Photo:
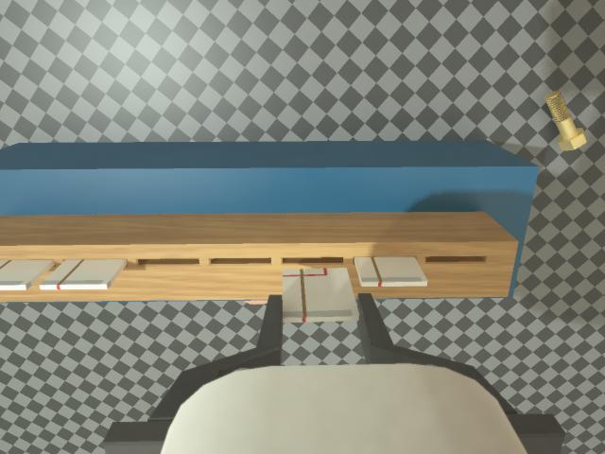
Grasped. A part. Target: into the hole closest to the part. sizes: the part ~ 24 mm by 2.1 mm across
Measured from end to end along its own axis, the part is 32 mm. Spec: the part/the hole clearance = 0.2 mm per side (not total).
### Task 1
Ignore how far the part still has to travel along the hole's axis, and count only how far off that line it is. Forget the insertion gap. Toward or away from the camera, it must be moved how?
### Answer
Away from the camera
